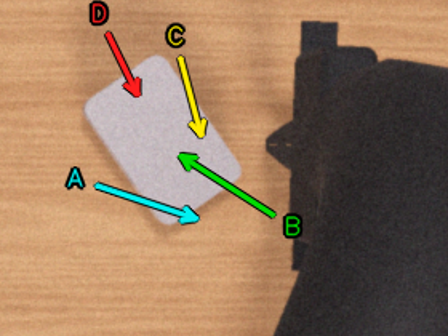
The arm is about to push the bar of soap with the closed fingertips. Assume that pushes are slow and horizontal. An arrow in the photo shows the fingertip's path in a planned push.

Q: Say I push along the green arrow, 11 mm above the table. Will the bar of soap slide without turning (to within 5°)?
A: Yes.
